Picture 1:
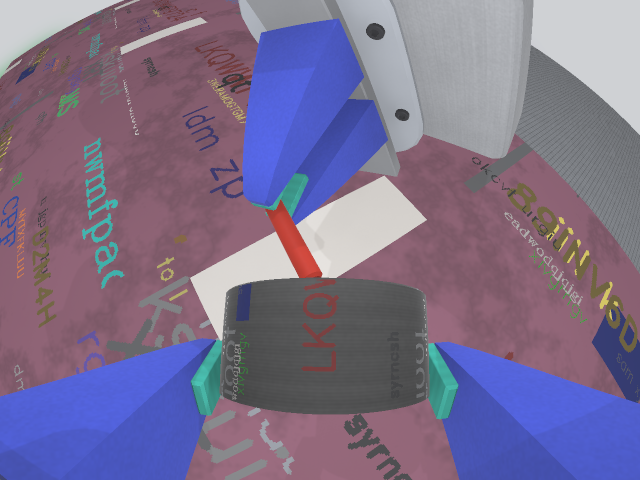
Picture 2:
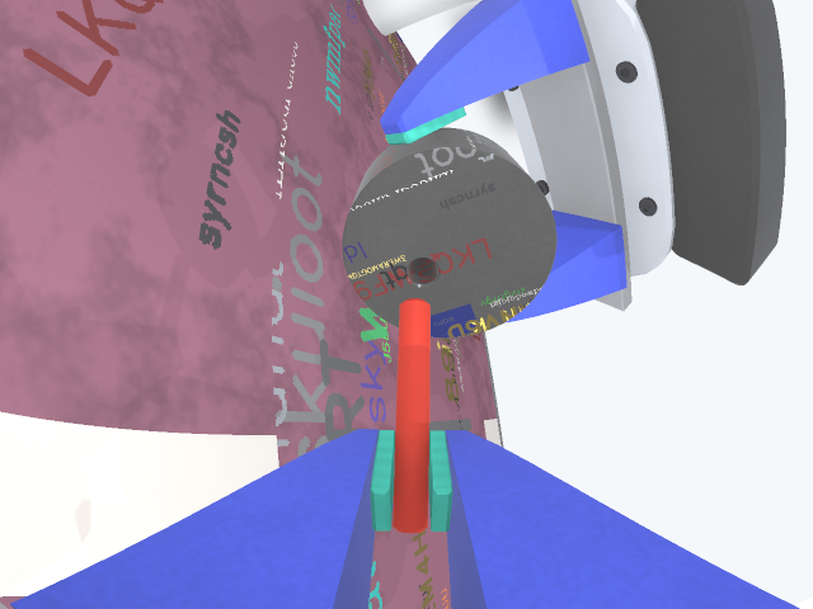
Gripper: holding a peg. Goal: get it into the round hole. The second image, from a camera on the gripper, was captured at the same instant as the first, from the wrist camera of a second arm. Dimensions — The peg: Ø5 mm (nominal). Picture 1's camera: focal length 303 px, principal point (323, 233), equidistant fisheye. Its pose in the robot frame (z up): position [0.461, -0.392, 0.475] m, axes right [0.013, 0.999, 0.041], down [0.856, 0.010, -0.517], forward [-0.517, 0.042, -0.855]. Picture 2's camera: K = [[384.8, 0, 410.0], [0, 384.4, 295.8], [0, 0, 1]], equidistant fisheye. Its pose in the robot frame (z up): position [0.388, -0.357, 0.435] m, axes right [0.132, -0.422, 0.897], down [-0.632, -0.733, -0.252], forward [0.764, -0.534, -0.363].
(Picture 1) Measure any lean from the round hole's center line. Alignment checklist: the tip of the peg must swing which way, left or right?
left
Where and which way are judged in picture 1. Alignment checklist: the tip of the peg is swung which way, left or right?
right
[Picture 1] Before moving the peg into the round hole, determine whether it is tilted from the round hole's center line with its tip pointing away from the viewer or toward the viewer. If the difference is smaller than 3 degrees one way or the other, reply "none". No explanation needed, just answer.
Toward
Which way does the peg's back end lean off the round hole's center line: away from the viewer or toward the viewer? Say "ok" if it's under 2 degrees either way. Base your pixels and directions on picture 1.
Away
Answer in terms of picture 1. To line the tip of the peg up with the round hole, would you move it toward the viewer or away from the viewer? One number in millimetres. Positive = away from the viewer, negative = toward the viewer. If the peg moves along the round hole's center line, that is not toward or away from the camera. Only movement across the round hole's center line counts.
-2.1
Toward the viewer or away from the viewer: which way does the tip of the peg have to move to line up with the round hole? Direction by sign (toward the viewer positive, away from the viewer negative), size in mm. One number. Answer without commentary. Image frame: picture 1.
2.1
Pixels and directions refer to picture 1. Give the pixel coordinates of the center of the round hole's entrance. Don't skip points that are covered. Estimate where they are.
(319, 306)
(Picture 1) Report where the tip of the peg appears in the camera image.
(313, 281)
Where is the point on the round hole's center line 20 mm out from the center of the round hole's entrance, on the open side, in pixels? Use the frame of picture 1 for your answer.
(321, 219)
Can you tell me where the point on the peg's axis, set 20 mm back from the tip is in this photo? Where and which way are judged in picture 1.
(279, 217)
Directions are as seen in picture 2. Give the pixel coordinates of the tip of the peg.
(415, 302)
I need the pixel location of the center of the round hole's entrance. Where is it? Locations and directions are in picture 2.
(422, 272)
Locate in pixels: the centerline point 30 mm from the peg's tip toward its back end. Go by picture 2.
(411, 493)
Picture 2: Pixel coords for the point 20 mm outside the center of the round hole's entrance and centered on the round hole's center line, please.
(424, 352)
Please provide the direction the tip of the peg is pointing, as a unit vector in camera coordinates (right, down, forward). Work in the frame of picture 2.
[0.02, -0.91, 0.42]
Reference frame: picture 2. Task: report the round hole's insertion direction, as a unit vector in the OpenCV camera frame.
[0.01, -0.57, 0.82]
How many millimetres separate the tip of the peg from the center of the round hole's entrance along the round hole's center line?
6.0 mm
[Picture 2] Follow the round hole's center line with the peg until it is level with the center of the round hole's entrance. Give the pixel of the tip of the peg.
(415, 282)
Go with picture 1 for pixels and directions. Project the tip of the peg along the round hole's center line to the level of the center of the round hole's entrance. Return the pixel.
(312, 307)
